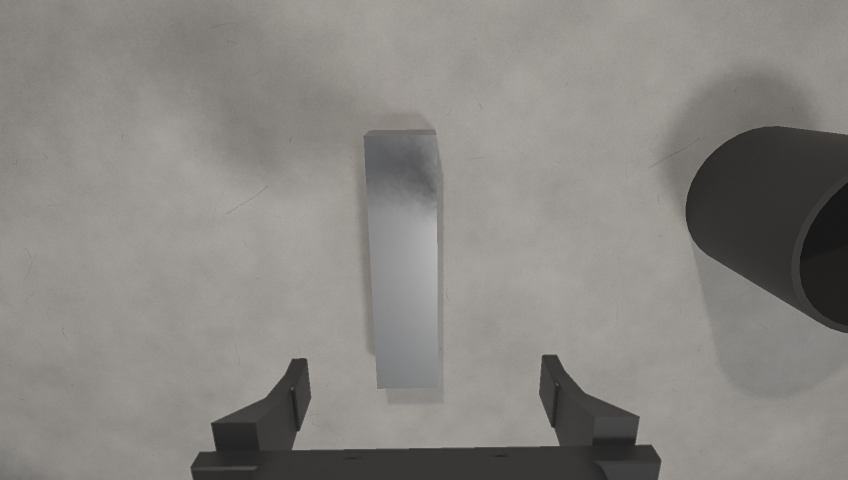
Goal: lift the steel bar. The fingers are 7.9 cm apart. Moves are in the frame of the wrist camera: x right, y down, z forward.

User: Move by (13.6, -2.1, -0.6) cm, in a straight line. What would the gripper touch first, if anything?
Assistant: Nothing

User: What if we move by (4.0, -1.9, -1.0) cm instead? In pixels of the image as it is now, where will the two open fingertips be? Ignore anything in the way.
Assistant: (427, 328) and (672, 324)

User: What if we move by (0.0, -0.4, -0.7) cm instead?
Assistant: (304, 373) and (545, 369)

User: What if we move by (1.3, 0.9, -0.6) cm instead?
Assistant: (345, 410) and (585, 406)

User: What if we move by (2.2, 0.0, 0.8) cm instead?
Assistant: (376, 371) and (595, 368)

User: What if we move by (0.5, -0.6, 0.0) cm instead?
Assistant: (323, 359) and (553, 355)

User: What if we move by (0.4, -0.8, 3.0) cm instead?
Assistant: (337, 337) and (531, 334)

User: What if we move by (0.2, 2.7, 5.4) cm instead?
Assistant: (342, 402) and (514, 399)

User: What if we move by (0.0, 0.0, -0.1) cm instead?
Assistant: (308, 379) and (541, 376)
